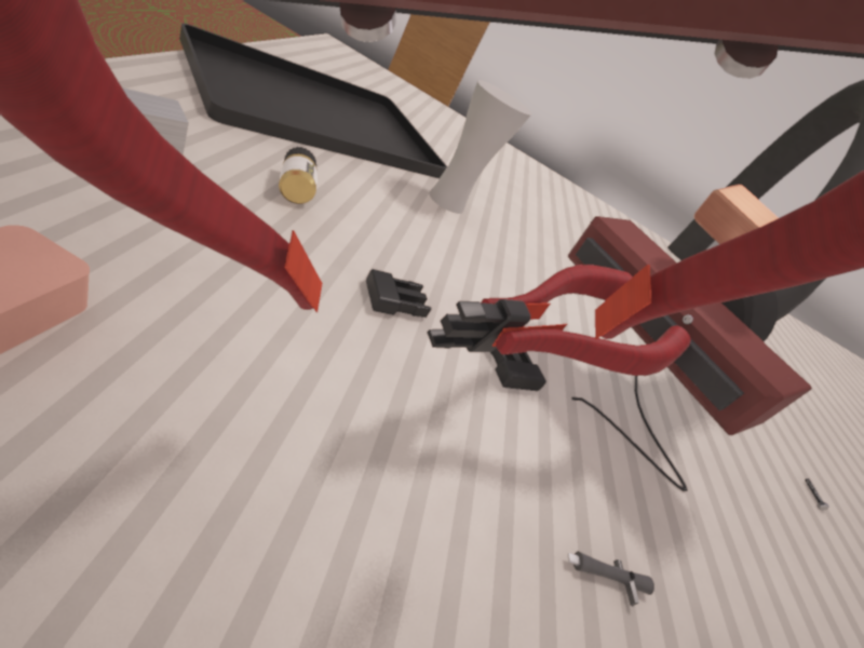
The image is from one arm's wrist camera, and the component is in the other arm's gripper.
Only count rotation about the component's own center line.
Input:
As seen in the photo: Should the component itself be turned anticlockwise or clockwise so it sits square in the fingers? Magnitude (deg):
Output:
Anticlockwise, 12 degrees
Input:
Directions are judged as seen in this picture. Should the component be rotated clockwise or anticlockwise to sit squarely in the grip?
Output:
Anticlockwise
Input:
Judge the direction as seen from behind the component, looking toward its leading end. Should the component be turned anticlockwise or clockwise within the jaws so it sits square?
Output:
Clockwise
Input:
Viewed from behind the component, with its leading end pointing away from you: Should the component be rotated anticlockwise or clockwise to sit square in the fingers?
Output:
Clockwise
